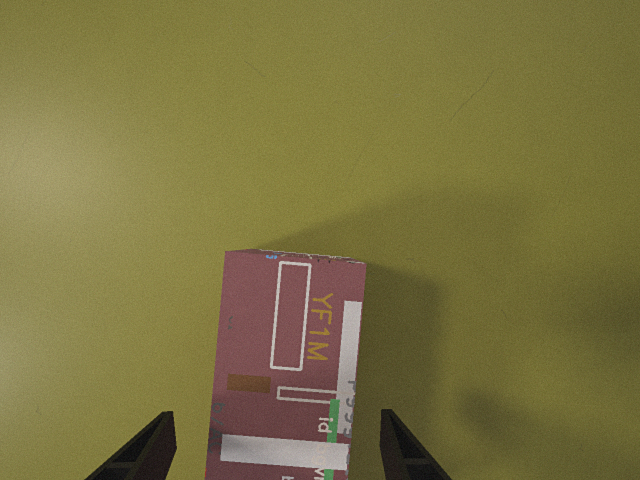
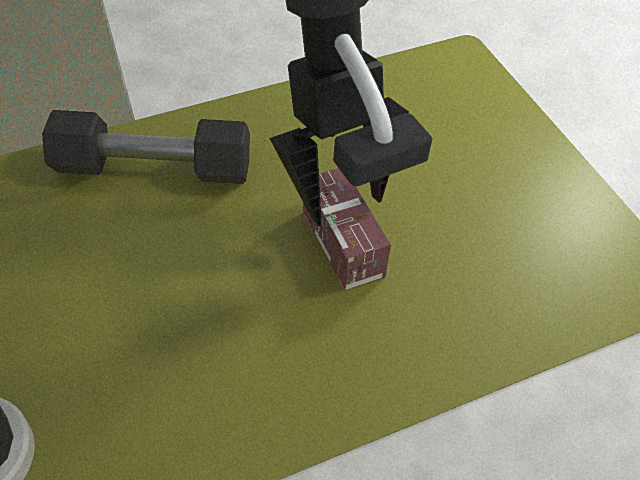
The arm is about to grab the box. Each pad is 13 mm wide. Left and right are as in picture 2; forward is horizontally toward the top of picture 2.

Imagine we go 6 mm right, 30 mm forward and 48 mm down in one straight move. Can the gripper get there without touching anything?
No
